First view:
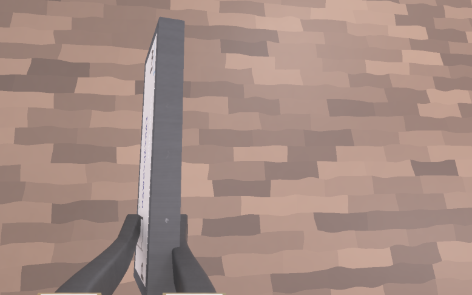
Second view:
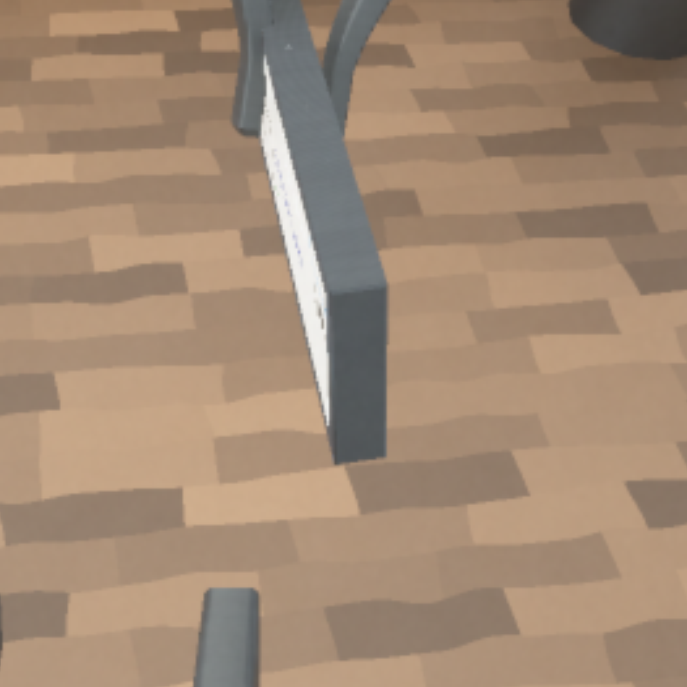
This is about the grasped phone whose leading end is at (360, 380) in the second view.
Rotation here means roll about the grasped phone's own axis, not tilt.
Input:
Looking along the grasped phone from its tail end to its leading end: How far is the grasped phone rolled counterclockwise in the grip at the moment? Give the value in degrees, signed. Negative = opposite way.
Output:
-17
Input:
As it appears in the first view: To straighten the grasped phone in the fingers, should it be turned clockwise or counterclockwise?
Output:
counterclockwise
